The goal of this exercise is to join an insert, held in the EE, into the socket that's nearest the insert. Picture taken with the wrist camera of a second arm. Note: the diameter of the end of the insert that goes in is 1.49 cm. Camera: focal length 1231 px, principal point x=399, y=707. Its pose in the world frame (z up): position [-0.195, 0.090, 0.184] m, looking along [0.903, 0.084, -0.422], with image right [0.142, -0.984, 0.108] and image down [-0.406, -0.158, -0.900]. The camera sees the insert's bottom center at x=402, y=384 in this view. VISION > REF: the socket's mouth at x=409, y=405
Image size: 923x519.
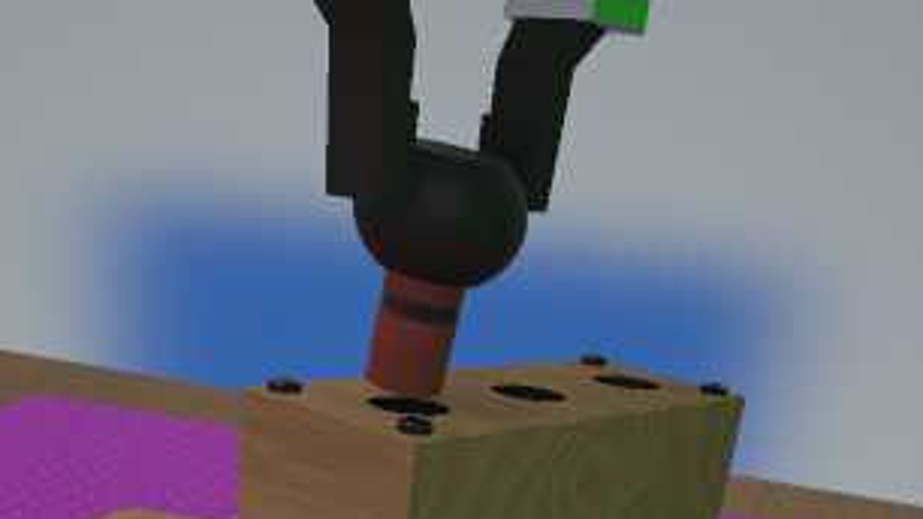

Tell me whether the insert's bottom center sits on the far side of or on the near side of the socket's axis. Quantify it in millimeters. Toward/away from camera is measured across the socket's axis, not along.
Can't tell exactly from this view: probably between 1.0 mm to the near side and 11.0 mm to the far side. I'd look again from closer, or from another side.

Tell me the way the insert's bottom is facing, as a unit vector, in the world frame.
[0.08, 0.12, -0.99]

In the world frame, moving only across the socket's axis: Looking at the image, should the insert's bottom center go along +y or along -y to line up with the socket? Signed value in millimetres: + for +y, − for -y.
-1.8

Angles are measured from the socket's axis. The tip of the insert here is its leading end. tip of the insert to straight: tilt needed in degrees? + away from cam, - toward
-5°

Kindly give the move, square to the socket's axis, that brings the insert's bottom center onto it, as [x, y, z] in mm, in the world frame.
[-2.0, -1.8, 0.0]

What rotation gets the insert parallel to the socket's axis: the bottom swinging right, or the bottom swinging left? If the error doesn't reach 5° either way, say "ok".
right

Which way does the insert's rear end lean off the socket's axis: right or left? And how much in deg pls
right, 6°

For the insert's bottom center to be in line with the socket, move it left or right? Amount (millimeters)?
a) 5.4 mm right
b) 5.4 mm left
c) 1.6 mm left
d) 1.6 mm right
d

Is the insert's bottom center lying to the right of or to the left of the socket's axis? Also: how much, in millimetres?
left, 1.6 mm

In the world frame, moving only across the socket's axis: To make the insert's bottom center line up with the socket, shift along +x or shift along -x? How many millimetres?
Can't tell exactly from this view: somewhere between 8.0 mm -x and 3.0 mm +x. A closer look or another angle would help.

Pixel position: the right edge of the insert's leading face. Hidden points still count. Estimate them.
x=439, y=392

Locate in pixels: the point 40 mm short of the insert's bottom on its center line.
x=452, y=157

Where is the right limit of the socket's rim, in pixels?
x=451, y=410

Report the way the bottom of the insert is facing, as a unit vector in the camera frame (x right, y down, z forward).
[-0.21, 0.84, 0.50]

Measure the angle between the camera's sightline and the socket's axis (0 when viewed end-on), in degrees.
79°

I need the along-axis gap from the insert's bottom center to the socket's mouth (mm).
3.4 mm

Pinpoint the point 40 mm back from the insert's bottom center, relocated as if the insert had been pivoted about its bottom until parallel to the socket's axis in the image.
x=428, y=151

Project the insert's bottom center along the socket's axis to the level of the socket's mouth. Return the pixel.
x=400, y=402
